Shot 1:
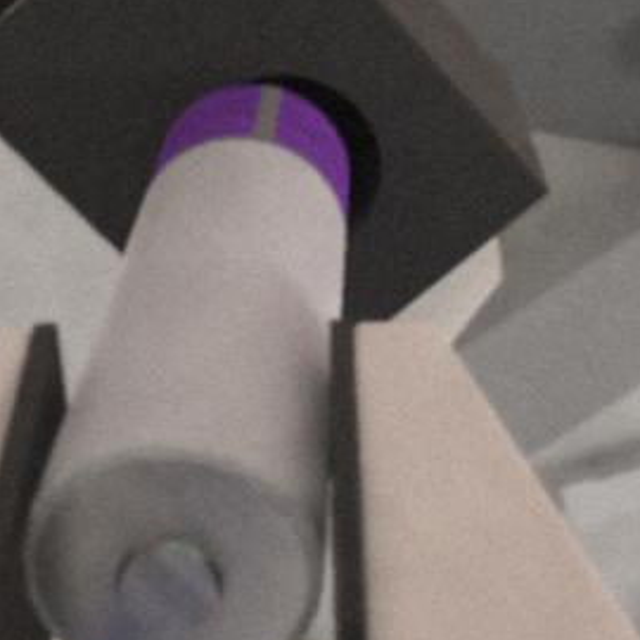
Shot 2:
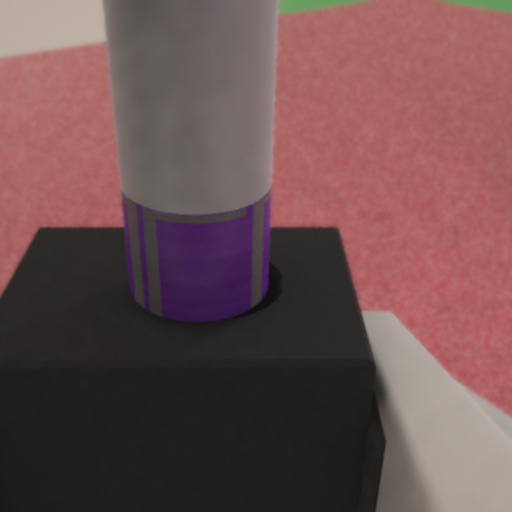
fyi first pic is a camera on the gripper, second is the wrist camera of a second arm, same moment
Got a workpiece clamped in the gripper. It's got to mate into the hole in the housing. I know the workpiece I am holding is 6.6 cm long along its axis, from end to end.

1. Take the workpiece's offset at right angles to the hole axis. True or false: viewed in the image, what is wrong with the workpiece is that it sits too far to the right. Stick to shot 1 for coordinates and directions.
False
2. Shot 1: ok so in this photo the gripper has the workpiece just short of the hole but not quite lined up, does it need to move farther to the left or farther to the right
farther to the right
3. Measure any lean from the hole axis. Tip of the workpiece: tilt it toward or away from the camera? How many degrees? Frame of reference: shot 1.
Away, 3°
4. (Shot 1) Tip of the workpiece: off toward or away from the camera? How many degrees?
Toward, 3°
